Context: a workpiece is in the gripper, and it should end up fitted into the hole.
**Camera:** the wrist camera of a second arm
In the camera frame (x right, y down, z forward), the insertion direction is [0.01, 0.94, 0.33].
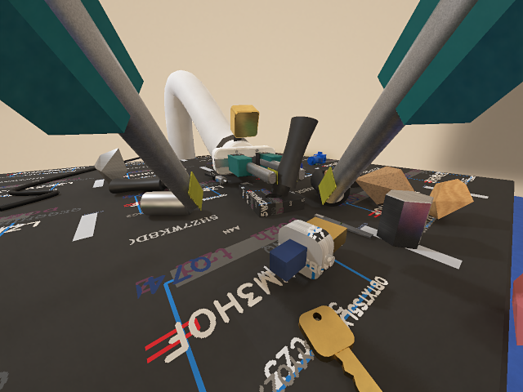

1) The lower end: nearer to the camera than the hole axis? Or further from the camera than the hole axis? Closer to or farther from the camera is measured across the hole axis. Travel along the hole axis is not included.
Nearer

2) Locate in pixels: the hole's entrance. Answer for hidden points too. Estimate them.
[274, 195]

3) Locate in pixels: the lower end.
[280, 194]

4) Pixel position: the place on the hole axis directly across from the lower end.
[274, 190]

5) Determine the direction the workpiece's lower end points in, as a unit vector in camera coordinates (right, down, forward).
[-0.28, 0.94, 0.20]

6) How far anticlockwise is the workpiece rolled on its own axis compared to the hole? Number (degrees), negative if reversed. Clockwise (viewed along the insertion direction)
-1.0

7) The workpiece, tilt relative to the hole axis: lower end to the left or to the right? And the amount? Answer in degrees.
Left, 16.6°

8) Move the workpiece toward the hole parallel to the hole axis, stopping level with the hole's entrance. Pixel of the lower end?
[280, 199]

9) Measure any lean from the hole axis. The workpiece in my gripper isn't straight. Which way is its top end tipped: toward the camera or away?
Away from the camera.

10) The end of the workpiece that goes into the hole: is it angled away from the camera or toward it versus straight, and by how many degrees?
Toward the camera, 8.8°
